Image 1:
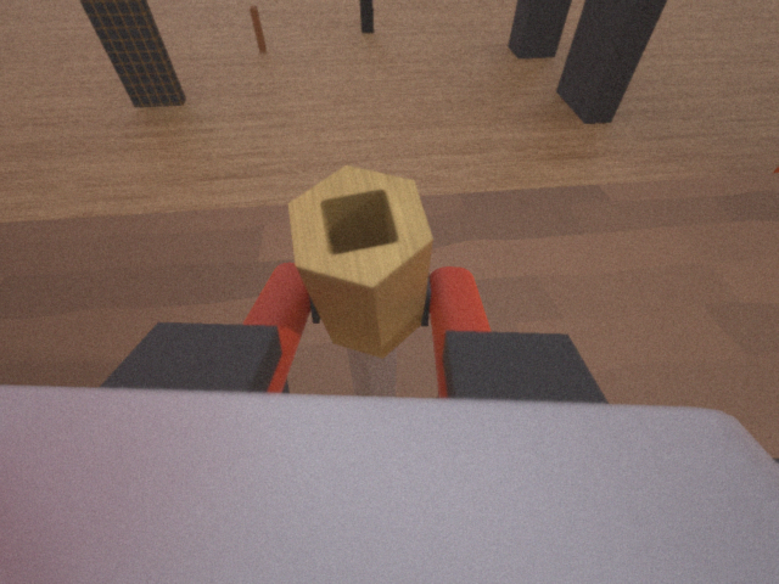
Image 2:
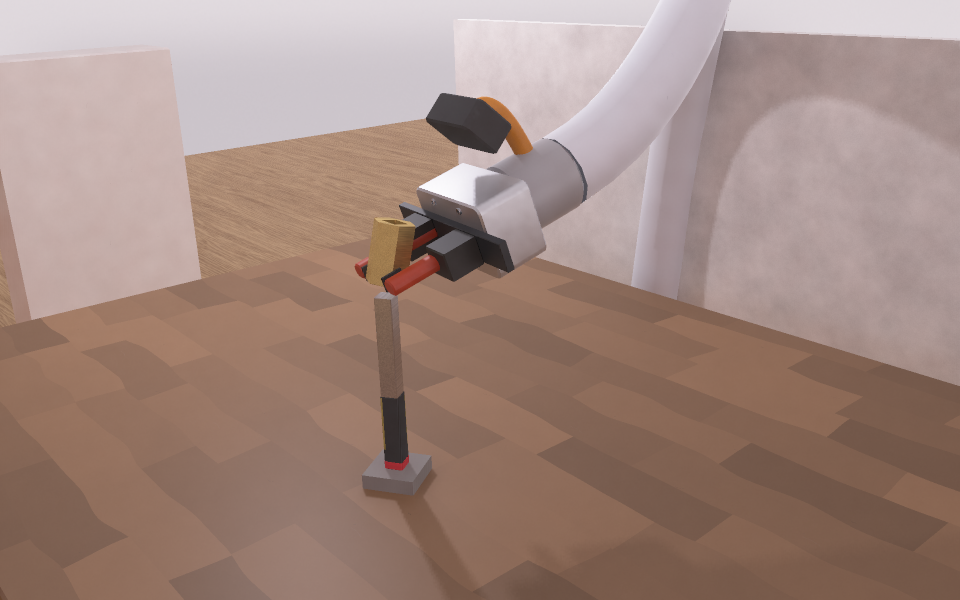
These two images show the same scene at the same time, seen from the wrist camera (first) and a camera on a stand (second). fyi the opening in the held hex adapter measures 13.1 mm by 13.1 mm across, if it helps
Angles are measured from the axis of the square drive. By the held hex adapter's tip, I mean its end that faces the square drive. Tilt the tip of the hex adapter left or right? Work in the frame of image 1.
Left
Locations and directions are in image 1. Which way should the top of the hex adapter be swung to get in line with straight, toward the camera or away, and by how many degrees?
Away from the camera, 12°
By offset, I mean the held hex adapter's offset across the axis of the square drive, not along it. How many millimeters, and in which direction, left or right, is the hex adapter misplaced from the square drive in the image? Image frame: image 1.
1.2 mm, right
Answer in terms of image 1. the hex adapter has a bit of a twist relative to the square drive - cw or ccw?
cw
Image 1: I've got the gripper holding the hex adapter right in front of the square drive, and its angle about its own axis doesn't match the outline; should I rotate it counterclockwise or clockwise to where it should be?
Rotate it 26° counterclockwise.
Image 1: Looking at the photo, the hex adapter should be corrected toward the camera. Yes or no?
No
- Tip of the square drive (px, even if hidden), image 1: [369, 324]
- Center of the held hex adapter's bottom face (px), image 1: [372, 311]
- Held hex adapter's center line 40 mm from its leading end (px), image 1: [359, 226]
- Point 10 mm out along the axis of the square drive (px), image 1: [368, 304]
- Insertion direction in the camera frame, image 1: [0.00, 0.64, 0.77]
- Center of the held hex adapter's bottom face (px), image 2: [385, 282]
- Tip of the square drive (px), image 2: [385, 295]
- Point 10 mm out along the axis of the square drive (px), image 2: [384, 281]
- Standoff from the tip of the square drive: 8.6 mm
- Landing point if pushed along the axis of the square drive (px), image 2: [386, 294]
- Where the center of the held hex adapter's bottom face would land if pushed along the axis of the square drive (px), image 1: [373, 328]
